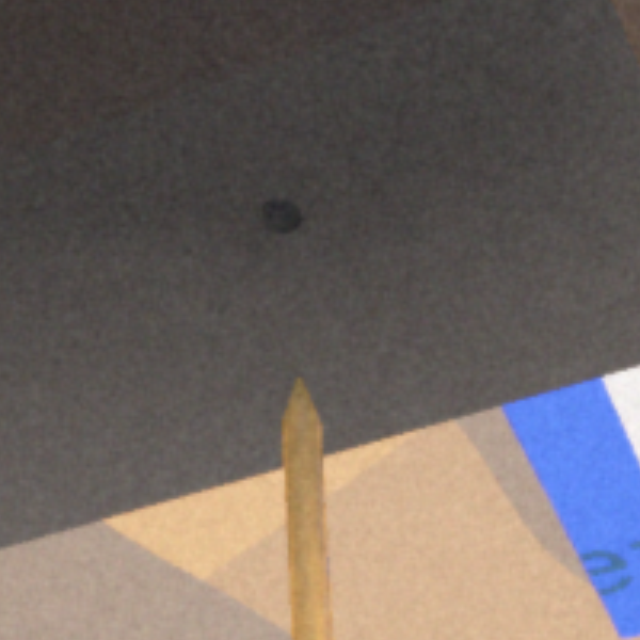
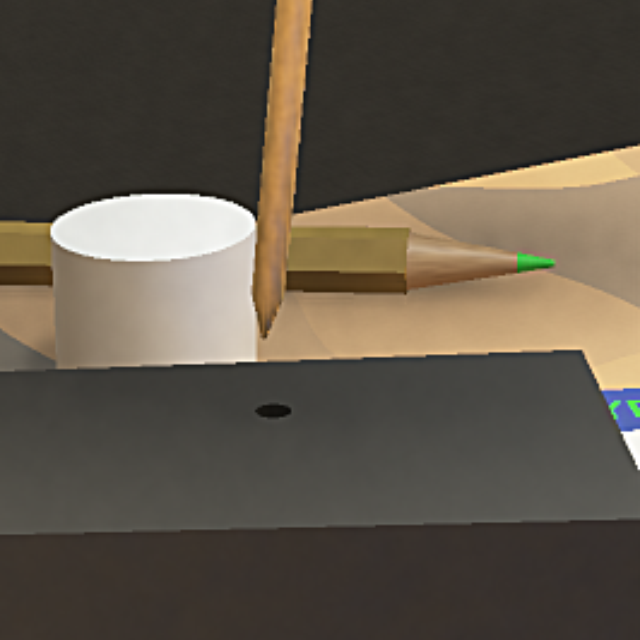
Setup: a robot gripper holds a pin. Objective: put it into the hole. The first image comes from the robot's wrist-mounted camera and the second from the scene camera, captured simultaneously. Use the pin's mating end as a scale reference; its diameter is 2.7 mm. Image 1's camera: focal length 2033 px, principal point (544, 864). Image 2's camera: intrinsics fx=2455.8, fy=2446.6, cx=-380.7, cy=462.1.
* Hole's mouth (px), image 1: (280, 216)
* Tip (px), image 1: (299, 379)
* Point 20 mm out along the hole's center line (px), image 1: (260, 429)
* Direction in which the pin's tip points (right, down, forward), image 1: [-0.10, -0.87, 0.49]
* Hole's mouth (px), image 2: (273, 411)
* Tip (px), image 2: (264, 338)
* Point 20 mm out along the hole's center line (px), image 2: (272, 196)
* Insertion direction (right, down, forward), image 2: [0.11, 0.91, 0.40]
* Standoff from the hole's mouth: 10 mm
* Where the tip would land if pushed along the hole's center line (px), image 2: (264, 440)
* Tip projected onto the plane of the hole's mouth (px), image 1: (306, 283)
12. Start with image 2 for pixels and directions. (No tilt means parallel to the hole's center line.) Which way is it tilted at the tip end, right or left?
left
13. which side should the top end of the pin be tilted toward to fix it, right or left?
left
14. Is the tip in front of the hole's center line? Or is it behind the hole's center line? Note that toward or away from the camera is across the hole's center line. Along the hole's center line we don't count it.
In front
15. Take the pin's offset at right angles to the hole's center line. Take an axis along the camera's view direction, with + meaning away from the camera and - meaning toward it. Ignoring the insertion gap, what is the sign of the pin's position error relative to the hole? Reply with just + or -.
-
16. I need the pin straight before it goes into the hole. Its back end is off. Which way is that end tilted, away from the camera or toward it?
Toward the camera.
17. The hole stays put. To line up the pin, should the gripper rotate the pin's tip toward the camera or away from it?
Rotate the tip 3° toward the camera.
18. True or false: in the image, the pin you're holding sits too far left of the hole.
True
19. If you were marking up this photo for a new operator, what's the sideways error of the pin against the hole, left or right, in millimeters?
Left, 1 mm
